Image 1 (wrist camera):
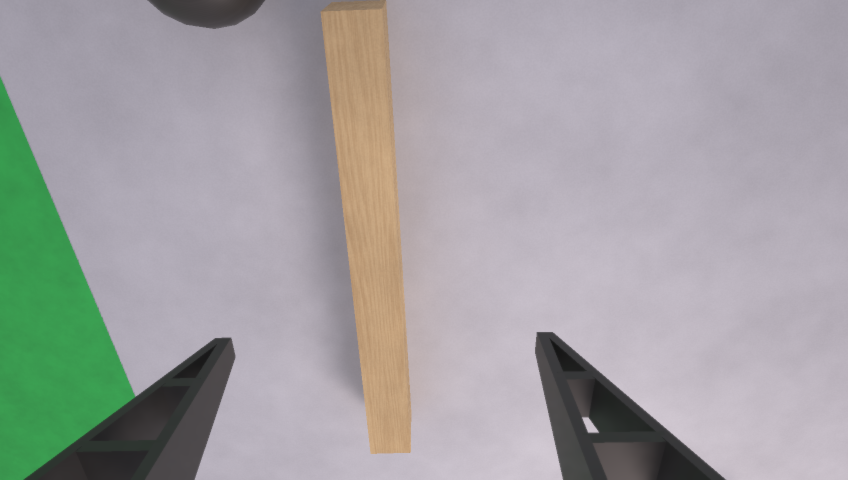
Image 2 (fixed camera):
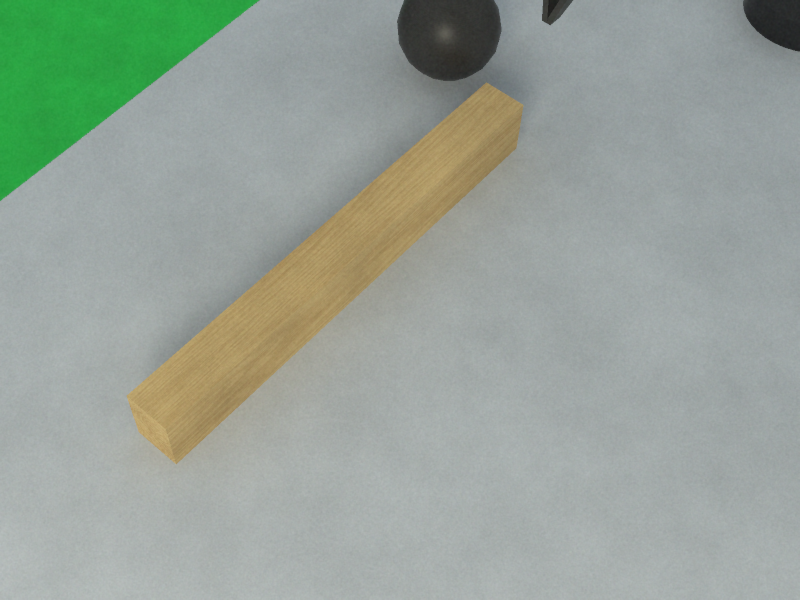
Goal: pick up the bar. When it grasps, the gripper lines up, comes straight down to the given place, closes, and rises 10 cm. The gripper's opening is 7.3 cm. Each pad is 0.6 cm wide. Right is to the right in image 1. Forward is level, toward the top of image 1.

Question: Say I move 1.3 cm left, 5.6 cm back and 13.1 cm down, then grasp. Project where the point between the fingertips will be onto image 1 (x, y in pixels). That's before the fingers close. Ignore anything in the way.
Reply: [376, 265]

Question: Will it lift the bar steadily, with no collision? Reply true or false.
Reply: true

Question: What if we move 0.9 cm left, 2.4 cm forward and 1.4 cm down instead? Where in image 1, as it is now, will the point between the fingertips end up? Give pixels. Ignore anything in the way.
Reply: [345, 229]

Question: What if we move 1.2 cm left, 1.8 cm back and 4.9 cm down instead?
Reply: [359, 293]

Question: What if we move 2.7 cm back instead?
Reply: [389, 425]

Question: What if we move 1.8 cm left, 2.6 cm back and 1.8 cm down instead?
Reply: [329, 376]
